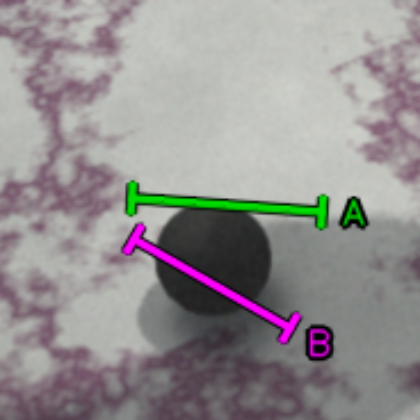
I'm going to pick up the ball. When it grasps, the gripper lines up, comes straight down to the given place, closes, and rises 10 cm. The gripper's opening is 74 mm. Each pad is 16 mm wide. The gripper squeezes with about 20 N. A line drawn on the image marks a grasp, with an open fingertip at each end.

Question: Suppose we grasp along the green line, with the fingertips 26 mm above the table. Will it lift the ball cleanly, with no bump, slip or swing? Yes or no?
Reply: No
